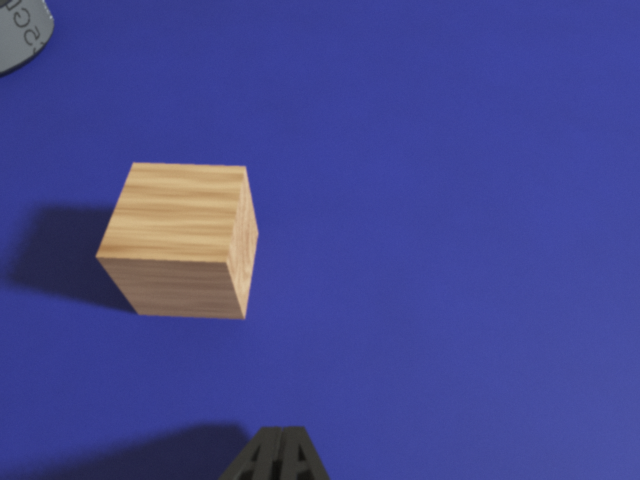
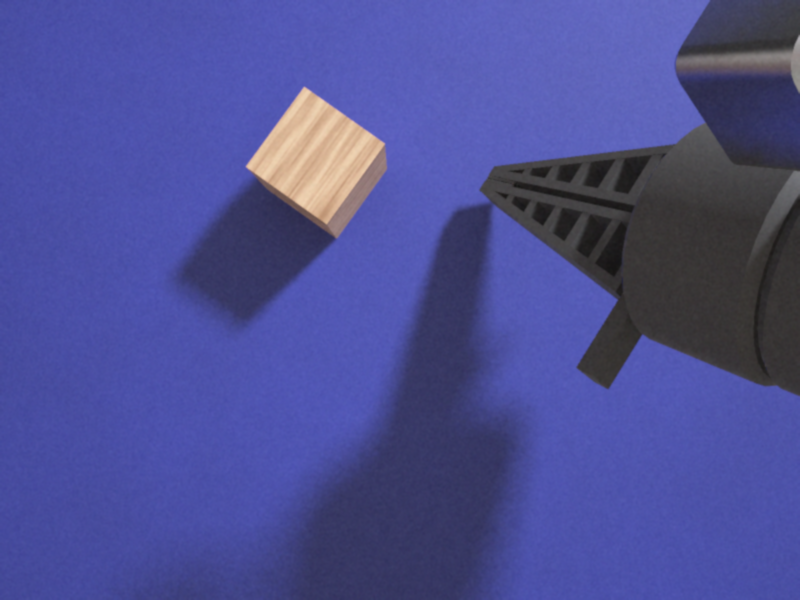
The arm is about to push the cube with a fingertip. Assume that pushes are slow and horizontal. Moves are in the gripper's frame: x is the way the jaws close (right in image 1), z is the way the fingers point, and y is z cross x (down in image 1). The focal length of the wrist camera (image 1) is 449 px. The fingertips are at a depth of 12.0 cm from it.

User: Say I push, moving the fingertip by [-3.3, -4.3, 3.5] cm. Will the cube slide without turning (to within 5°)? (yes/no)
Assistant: yes

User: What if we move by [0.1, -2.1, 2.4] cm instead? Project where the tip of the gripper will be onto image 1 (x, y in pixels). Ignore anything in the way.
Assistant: [293, 344]
